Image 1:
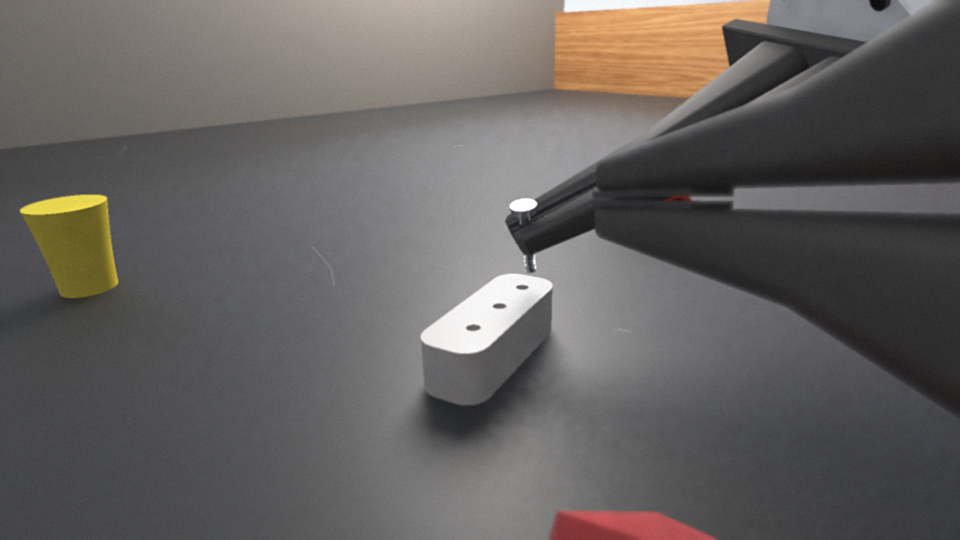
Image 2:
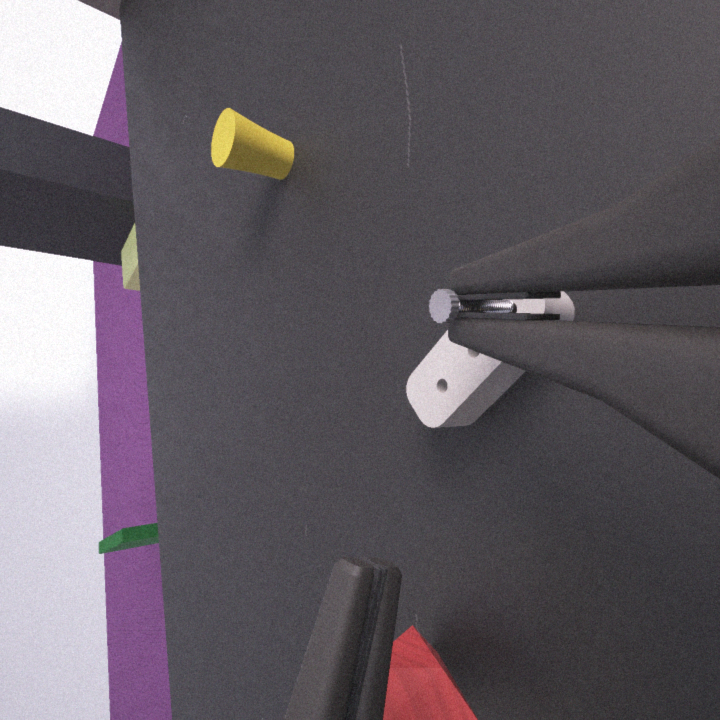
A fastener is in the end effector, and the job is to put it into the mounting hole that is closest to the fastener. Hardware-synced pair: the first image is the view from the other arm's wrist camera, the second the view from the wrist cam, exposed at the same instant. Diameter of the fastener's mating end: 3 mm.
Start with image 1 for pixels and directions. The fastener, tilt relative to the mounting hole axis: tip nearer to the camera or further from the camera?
further

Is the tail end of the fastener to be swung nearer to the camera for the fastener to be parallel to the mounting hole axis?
no

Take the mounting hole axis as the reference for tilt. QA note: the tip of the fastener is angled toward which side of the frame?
Right

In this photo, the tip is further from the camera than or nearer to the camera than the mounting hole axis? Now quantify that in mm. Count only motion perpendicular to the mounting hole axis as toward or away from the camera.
1.1 mm further

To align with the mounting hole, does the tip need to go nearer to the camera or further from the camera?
nearer

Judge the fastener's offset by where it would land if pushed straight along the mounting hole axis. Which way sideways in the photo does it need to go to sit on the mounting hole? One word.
left

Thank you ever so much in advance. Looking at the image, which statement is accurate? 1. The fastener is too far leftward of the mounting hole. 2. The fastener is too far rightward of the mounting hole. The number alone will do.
2
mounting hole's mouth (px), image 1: (522, 287)
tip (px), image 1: (530, 270)
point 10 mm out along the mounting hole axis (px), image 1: (522, 255)
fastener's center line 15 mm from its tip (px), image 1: (525, 224)
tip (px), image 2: (509, 306)
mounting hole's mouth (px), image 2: (509, 310)
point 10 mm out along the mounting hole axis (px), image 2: (485, 304)
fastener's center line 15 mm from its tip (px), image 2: (461, 306)
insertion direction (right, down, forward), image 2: [0.76, 0.05, 0.64]
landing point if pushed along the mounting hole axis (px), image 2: (519, 308)
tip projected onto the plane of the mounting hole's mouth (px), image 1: (530, 285)
